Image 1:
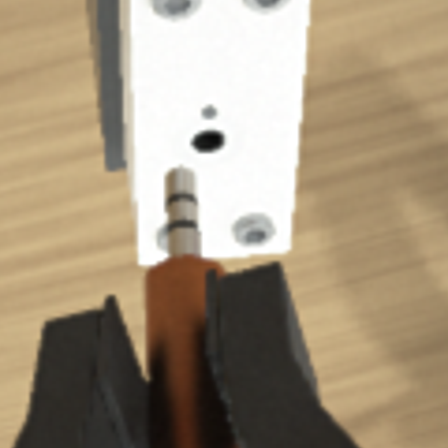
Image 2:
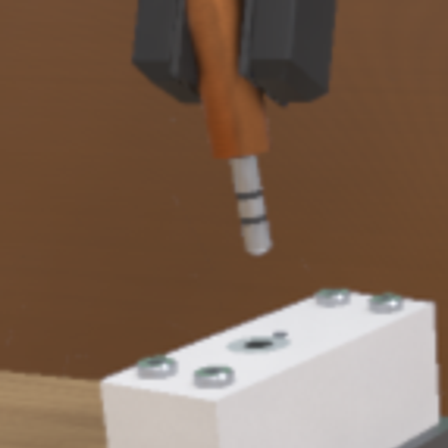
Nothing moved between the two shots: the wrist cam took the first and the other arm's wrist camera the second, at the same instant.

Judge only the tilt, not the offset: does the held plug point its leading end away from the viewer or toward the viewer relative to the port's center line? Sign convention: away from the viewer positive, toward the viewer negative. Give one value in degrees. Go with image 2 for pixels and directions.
-1
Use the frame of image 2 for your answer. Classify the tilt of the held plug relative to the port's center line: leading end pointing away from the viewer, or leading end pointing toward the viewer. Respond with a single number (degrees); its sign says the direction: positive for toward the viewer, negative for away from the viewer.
1
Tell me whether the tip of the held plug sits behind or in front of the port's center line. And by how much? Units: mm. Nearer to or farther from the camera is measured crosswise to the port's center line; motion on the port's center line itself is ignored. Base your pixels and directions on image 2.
9 mm behind
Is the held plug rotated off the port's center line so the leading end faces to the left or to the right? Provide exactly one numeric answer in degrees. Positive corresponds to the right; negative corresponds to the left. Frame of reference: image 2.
5
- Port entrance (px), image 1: (208, 141)
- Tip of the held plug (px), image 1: (180, 172)
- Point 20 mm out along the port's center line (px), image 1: (233, 277)
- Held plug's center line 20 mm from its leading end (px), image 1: (188, 329)
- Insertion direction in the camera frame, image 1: [-0.12, -0.66, 0.74]
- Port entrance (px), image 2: (258, 344)
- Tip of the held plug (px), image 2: (259, 251)
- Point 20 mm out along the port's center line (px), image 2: (246, 200)
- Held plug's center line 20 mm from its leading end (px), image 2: (234, 108)
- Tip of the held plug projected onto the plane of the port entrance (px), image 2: (265, 327)
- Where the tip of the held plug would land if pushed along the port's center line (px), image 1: (168, 99)
